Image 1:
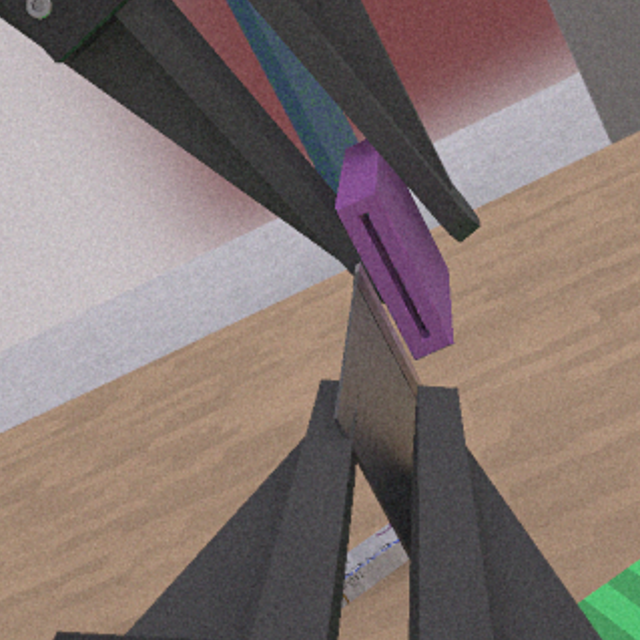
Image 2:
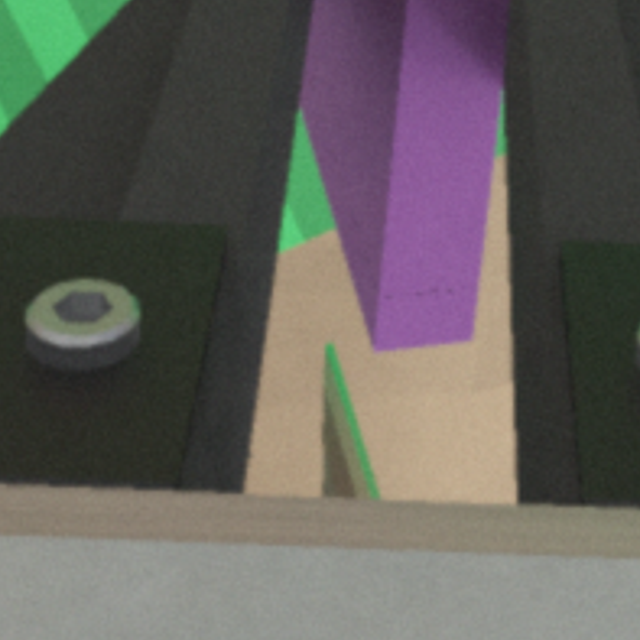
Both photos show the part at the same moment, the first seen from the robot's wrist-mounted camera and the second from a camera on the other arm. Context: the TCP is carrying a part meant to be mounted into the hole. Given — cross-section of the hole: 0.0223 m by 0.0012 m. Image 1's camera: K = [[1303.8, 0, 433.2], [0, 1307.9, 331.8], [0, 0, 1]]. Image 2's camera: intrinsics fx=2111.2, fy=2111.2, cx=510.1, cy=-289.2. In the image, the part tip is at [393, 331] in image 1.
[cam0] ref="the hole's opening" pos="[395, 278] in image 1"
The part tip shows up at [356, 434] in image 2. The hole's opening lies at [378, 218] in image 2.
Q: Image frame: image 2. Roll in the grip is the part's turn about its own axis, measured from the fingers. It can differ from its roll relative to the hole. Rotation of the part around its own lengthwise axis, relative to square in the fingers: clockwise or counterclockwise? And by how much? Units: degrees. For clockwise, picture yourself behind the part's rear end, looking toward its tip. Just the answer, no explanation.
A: 29° counterclockwise
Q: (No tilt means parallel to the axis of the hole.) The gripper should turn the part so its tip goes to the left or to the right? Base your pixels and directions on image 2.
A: So the tip goes to the right.
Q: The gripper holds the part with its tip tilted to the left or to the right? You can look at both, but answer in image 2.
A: The tip is tilted to the left.
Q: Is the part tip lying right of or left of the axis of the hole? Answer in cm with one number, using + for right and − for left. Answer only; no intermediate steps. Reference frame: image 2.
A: 0.0
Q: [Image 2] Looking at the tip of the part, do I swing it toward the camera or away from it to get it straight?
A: Toward
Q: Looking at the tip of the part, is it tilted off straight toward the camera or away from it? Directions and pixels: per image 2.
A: Away
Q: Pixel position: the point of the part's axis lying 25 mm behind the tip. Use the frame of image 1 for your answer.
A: [390, 399]
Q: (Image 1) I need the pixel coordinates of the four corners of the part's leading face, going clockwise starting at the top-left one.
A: [356, 266], [361, 264], [428, 395], [423, 397]
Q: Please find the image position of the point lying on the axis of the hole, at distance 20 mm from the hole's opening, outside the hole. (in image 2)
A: [358, 426]
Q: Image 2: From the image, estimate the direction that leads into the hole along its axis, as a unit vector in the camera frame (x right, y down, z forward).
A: [0.10, -0.90, -0.42]
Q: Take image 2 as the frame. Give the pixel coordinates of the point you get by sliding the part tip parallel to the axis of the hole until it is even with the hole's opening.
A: [376, 218]
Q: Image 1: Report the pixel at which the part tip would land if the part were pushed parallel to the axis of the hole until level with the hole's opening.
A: [394, 278]
